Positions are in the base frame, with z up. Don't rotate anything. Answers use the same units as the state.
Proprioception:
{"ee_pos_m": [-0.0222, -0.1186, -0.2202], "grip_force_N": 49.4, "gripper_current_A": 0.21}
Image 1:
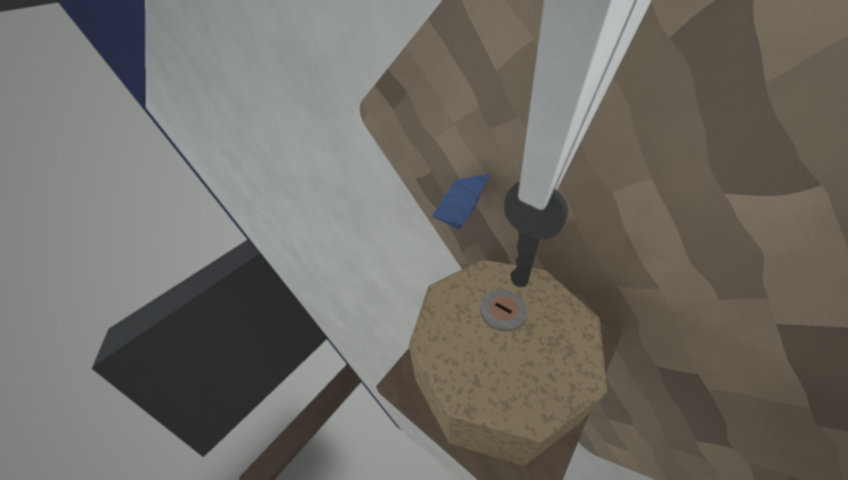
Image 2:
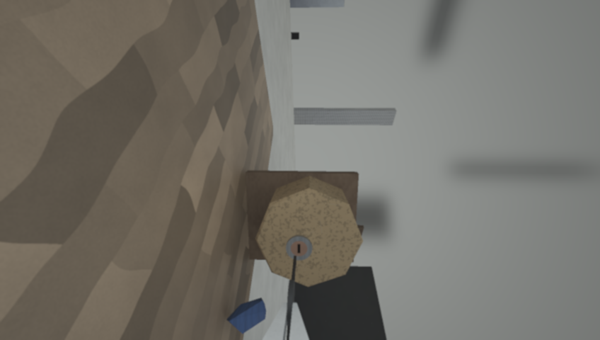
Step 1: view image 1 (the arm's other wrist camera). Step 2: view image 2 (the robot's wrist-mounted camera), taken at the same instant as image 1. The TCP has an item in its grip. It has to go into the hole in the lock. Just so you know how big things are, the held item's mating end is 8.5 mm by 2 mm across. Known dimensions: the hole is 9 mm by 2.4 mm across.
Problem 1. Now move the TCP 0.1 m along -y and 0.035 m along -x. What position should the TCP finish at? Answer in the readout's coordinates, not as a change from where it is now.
[-0.0572, -0.2186, -0.2202]
